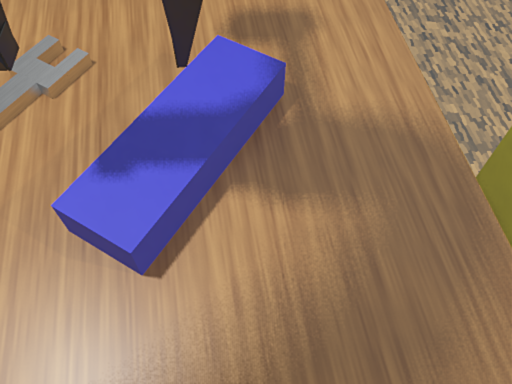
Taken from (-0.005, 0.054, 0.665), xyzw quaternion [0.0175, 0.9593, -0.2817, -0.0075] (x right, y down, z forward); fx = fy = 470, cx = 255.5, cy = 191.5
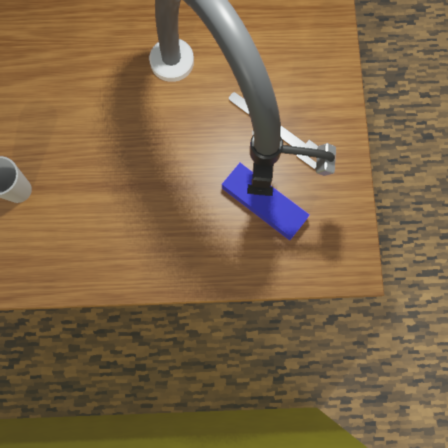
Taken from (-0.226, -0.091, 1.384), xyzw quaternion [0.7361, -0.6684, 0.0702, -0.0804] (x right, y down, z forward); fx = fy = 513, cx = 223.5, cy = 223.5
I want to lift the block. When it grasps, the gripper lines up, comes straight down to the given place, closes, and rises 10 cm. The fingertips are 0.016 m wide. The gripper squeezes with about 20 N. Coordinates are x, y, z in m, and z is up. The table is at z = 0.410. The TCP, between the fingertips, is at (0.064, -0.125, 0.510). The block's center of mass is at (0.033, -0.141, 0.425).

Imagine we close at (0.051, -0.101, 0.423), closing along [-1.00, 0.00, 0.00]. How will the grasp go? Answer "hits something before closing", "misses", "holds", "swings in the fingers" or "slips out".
hits something before closing
